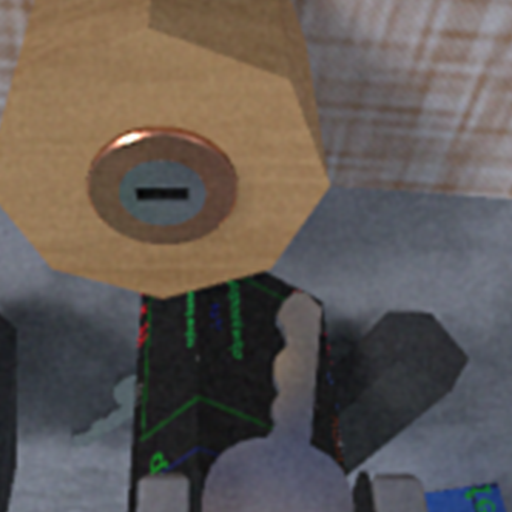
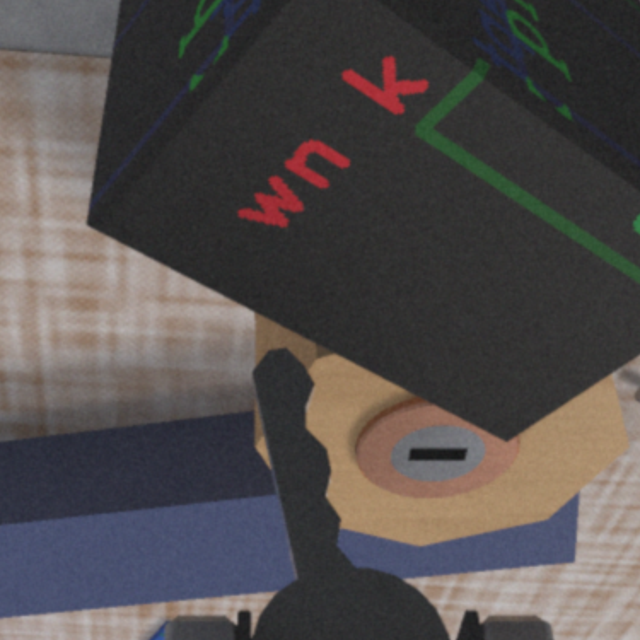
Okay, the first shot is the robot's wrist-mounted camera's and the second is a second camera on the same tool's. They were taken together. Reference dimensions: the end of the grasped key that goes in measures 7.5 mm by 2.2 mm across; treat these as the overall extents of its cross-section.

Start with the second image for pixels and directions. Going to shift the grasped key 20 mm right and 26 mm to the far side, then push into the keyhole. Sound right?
Not yet. Swing the grasped key's tail end 9° left and 5° to the near side, pivoting on its tip. Then make that move, and slide it straight in.
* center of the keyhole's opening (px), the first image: [162, 193]
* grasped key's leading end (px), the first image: [300, 296]
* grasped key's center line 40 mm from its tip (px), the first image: [278, 497]
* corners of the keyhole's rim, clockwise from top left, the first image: [135, 186], [188, 186], [189, 201], [136, 201]
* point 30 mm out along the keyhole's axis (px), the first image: [155, 348]
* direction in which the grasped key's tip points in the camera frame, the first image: [0.17, -0.69, 0.70]
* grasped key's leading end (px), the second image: [277, 354]
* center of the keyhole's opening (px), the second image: [437, 454]
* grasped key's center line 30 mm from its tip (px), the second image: [328, 566]
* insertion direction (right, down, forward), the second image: [0.00, -0.75, 0.66]
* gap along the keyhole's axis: 1 mm
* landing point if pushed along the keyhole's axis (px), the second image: [277, 346]
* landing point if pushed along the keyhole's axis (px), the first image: [299, 291]
